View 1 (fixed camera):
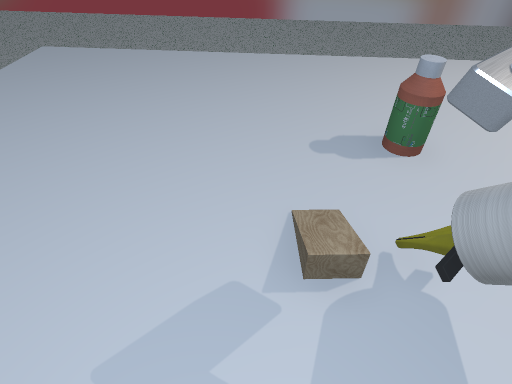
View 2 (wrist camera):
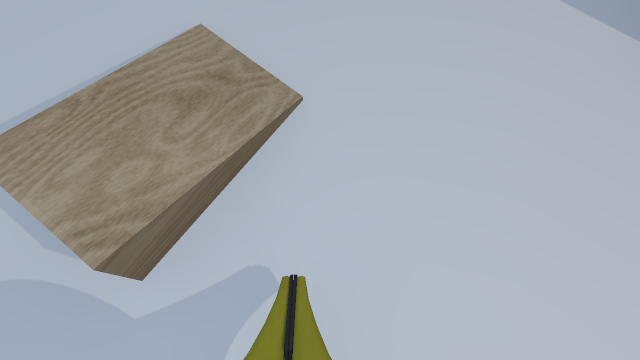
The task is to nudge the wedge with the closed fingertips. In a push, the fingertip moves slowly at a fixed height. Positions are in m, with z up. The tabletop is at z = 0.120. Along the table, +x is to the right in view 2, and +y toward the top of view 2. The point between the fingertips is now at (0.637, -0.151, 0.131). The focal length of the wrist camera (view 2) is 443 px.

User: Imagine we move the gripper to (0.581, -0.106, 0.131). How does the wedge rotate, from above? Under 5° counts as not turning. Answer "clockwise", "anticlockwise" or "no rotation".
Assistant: no rotation
